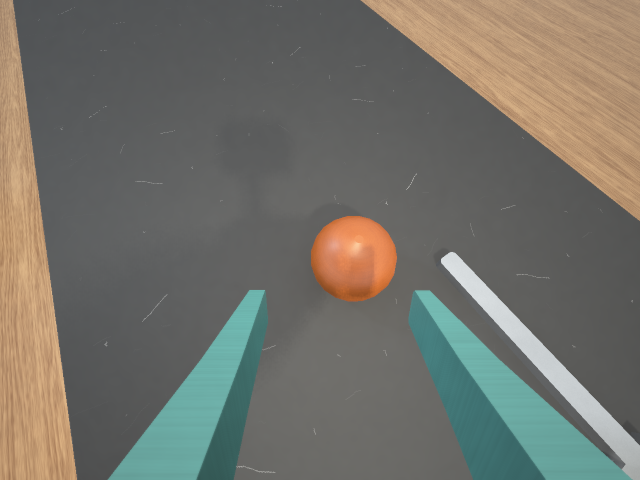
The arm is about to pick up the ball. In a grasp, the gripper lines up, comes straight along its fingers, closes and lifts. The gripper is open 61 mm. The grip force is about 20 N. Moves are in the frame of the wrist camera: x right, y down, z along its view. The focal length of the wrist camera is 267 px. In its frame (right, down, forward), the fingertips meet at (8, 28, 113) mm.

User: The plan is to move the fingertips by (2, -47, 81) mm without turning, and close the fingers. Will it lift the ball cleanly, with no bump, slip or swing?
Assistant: No.
